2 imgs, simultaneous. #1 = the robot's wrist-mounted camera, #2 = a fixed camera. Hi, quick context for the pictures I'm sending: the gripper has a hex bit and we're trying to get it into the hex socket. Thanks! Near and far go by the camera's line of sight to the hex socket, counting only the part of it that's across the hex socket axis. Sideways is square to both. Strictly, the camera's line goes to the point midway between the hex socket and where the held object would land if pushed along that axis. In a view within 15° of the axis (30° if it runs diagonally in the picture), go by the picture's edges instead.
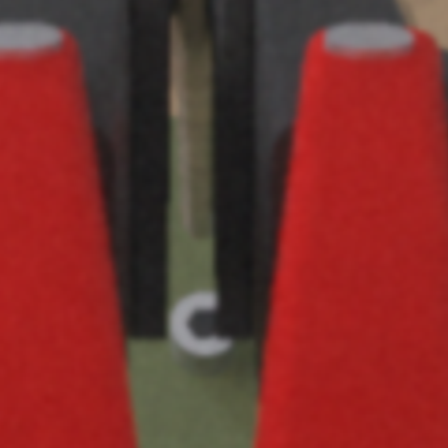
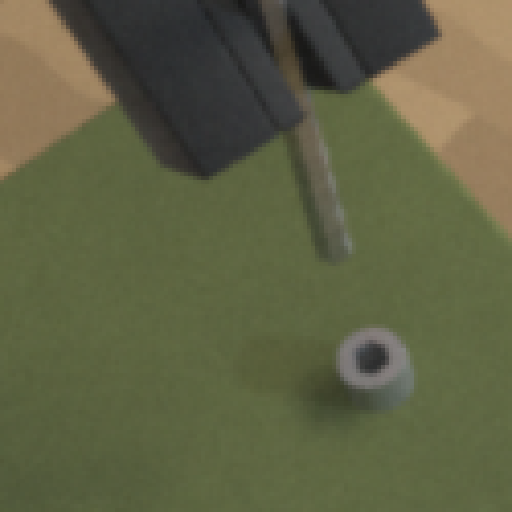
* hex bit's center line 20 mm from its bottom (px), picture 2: (303, 140)
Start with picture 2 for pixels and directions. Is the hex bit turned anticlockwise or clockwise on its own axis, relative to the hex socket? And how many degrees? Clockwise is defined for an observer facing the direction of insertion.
Hard to tell from this view: somewhere between 15 deg clockwise and 14 deg anticlockwise. A closer look or another angle would help.
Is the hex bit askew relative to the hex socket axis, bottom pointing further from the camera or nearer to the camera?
further
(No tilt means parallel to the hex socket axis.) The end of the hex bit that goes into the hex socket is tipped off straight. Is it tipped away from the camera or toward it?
away
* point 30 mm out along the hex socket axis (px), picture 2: (304, 186)
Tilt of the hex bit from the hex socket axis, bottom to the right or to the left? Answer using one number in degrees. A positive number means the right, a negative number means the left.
-3
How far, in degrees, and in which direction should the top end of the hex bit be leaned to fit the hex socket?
3° to the left
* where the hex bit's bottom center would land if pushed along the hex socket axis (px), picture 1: (200, 325)
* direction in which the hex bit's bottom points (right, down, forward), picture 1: [0.02, 0.63, 0.78]
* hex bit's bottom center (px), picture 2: (334, 250)
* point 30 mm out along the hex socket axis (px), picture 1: (207, 154)
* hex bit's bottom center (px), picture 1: (201, 226)
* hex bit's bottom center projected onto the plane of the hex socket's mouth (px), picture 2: (373, 353)
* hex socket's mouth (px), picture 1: (204, 323)
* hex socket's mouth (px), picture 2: (370, 357)
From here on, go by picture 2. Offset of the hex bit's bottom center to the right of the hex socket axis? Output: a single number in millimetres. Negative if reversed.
0.4
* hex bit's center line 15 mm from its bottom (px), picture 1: (197, 119)
